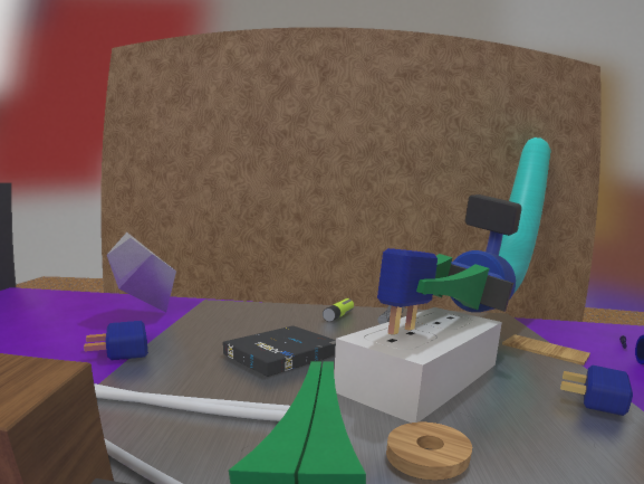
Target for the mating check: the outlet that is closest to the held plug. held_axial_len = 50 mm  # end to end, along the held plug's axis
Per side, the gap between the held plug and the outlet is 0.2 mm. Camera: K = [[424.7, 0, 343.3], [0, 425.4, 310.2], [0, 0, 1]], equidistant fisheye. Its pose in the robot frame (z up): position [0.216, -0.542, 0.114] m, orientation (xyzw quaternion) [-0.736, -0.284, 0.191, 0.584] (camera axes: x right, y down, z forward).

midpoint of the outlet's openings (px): (401, 336)
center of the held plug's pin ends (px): (401, 331)
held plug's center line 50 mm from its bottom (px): (412, 251)
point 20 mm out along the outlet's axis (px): (404, 305)
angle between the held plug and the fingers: 91°
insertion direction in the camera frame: [-0.05, 0.97, 0.24]
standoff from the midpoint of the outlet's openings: 3.6 mm
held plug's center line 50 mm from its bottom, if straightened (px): (408, 251)
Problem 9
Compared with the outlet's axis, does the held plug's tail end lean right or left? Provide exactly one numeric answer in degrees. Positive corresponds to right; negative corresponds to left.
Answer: 3
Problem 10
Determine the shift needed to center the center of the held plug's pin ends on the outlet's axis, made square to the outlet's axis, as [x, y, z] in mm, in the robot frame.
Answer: [0.0, 0.9, 0.0]
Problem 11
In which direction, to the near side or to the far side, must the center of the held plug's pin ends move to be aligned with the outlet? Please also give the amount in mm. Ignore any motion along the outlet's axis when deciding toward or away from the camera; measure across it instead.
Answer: Hard to tell from this view: probably between 6.0 mm to the near side and 4.0 mm to the far side. A closer look or another angle would help.
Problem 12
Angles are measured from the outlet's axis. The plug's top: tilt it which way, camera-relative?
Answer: Toward the camera.
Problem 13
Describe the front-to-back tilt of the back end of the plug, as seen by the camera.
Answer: Leaning away from the camera
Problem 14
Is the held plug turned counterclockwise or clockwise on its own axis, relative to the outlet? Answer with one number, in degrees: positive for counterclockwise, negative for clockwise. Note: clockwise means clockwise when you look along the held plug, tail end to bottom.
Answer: 4
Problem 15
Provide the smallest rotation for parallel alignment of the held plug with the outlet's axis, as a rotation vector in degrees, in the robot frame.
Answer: [5, 0, 0]
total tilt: 5°
